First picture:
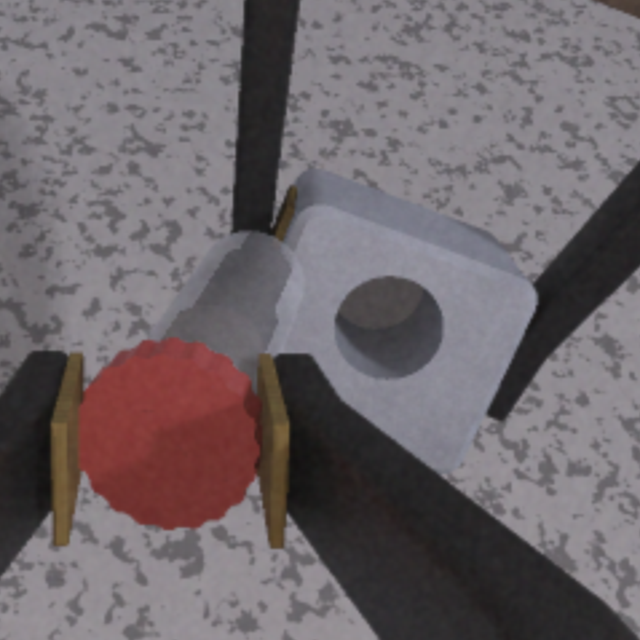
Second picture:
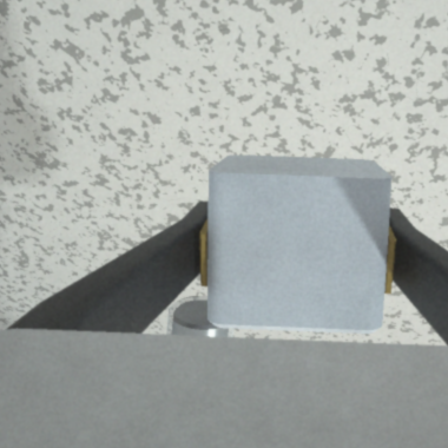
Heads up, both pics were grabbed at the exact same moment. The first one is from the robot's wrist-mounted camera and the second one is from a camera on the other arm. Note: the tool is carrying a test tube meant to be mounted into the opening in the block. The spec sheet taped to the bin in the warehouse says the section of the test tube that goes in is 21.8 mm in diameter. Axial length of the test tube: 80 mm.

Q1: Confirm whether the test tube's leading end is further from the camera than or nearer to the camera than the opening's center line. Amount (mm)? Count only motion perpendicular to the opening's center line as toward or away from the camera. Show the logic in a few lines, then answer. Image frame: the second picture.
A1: The second picture: tip at (202, 309), opening at (294, 307)
The first picture: tip at (251, 281), opening at (388, 328)
Let g be the gap along the axis, d the offset away from the second picture's camera, and s the offset to the right in the second picture
s ≈ -30.0 mm
In the second picture it looks 1.9 mm out along the axis: 0.92 g - 0.39 d - 0.04 s = 1.9
In the first picture it looks -16.5 mm out along the axis: 0.31 g + 0.7 d + 0.65 s = -16.5
Solving: g = 2.2 mm, d = 3.3 mm
Answer: Further, 3.3 mm
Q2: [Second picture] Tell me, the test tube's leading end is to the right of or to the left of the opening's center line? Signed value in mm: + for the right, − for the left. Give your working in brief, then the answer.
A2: Tip at (202, 309), opening at (294, 307)
Gap along the axis ≈ 2.1 mm
Pushed straight in, it lands at (202, 303)
Its miss has a component of 91.8 px to the left
Scale that way ≈ 3.06 px/mm
Offset = 91.8 / 3.06 = 30.0 mm
Answer: -30.0
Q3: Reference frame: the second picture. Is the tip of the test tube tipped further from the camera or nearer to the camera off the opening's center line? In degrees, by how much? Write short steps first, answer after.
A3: Tip at (202, 309)
10 mm back along its center line: (199, 336)
If it were straight, that would be at (202, 338)
The difference has a component of 1.2 px further from the camera
At about 1.41 px/mm, that's 1.2 / 1.41 = 0.9 mm
Its tail end leans asin(0.9 / 10) = 5° that way, so its tip points nearer to the camera
Answer: Nearer, 5°
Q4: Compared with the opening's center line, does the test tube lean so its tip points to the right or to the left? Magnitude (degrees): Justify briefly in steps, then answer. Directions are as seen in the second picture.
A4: Tip at (202, 309)
10 mm back along its center line: (199, 336)
If it were straight, that would be at (202, 338)
The difference has a component of 3.0 px to the left
At about 3.04 px/mm, that's 3.0 / 3.04 = 1.0 mm
Its tail end leans asin(1.0 / 10) = 6° that way, so its tip points to the right
Answer: Right, 6°
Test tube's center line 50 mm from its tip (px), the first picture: (205, 368)
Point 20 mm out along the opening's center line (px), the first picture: (397, 359)
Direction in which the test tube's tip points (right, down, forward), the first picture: [0.22, -0.30, 0.93]
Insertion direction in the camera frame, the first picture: [0.09, -0.27, 0.96]
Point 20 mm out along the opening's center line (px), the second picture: (292, 364)
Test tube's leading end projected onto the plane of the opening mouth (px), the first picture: (252, 278)
